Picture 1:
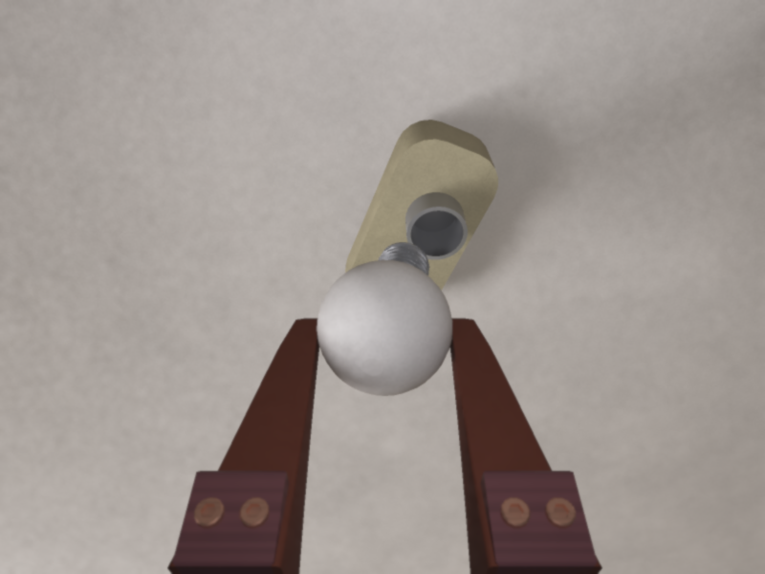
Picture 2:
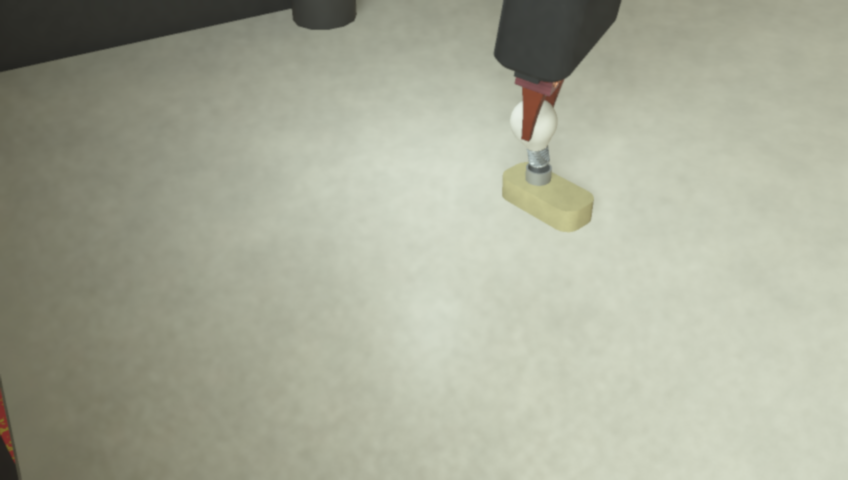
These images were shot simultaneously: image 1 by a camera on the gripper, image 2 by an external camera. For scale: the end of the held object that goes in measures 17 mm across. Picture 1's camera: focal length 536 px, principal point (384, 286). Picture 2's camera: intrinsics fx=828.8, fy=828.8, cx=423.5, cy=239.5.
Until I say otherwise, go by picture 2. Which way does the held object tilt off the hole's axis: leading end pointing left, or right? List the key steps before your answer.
Leading end at (539, 161)
30 mm back along its center line: (535, 130)
If it were straight, that would be at (541, 127)
The difference has a component of 6.7 px left
At about 1.33 px/mm, that's 6.7 / 1.33 = 5.0 mm
Its rear end leans asin(5.0 / 30) = 10° that way, so its leading end points right
Answer: right
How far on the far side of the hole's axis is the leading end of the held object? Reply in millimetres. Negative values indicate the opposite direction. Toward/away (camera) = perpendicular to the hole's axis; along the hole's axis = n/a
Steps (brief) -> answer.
Picture 2: leading end at (539, 161), hole at (539, 167)
Picture 1: leading end at (404, 264), hole at (436, 234)
Let g be the gap along the axis, d the offset away from picture 2's camera, and s the offset to the right in picture 2
s ≈ 0.0 mm
In picture 2 it looks 4.5 mm out along the axis: 0.85 g + 0.53 d = 4.5
In picture 1 it looks -12.0 mm across the axis (right is positive): 0.99 d + 0.14 s = -12.0
Solving: g = 12.9 mm, d = -12.1 mm
Answer: -12.1
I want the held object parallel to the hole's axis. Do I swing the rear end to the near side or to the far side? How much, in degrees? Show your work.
If it were straight, the held object would be seen about 59° from end-on
It's seen about 52° from end-on
Its rear end leans 59 - 52 = 7° to the near side, so its leading end points to the far side
Answer: far side, 7 degrees
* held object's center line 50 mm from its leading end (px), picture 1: (376, 353)
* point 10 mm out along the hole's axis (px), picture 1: (439, 249)
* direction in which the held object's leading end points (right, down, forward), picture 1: [0.16, -0.47, 0.87]
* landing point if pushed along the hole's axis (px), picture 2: (538, 175)
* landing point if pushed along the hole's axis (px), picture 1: (403, 244)
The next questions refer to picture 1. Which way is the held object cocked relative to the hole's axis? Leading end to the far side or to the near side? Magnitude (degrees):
far side, 8 degrees
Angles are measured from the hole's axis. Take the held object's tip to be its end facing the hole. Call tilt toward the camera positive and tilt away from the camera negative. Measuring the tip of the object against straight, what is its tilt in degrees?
-8°
